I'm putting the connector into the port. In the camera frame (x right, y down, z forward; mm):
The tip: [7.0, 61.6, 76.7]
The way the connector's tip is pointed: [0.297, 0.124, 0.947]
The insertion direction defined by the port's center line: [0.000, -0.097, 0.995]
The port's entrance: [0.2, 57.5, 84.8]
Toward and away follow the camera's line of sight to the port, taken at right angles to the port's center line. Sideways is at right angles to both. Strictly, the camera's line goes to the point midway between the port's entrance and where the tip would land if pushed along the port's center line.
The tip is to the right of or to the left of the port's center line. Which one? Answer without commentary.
Right
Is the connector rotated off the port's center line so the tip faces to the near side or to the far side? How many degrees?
Far side, 14 deg
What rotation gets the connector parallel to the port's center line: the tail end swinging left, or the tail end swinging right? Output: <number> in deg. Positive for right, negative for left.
17
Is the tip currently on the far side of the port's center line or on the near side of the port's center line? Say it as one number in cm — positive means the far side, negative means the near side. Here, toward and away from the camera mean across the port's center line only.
0.36
